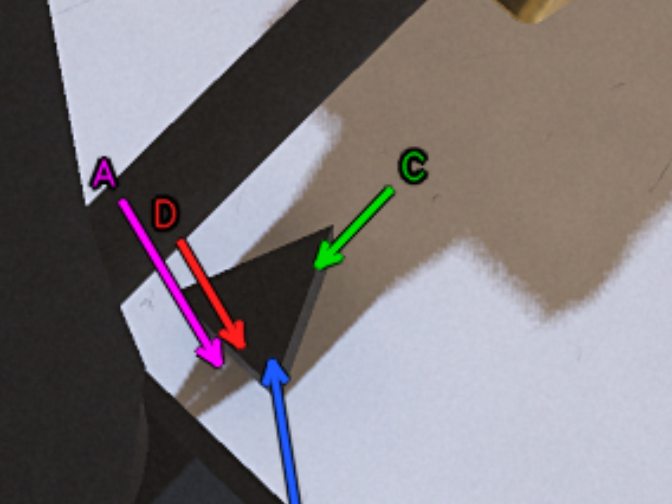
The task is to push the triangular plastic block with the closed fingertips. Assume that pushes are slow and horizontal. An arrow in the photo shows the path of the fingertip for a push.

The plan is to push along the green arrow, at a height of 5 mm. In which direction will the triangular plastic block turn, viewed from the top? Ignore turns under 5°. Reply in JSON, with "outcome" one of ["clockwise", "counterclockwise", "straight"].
{"outcome": "straight"}
